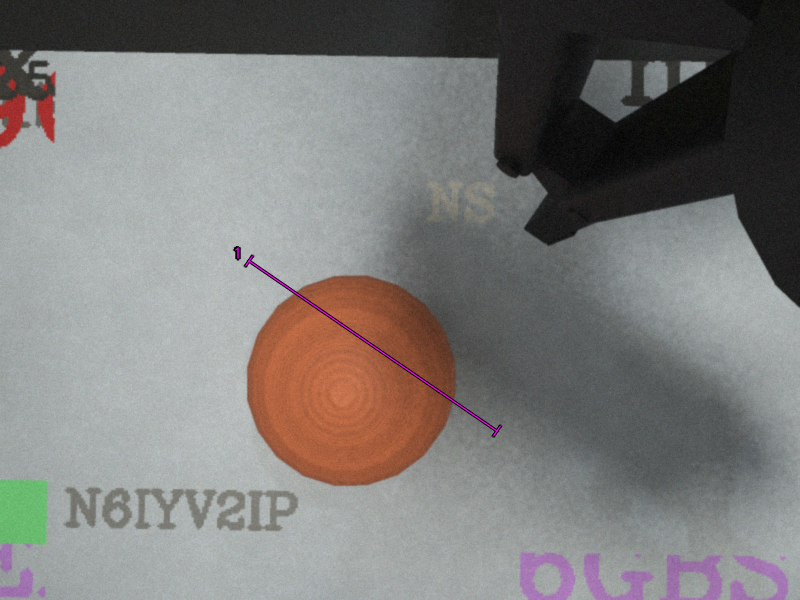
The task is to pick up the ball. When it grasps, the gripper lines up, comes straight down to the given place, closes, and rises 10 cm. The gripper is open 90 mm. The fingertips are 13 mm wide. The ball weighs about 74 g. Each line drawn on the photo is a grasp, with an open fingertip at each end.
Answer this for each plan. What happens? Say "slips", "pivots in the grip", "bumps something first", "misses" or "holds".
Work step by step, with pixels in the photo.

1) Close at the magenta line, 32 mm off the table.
Open fingertips: (248, 261) and (496, 431)
Way in: clear.
The fingers overlap it by 29 mm from their tips.
Width at the pads: 60 mm
Once gripped, the pads press on it about 20° from head-on.
Weight: about 74 g
Center of mass: (352, 378), 11 mm horizontally from the middle of where it's gripped
The pads can hold that.
Answer: holds
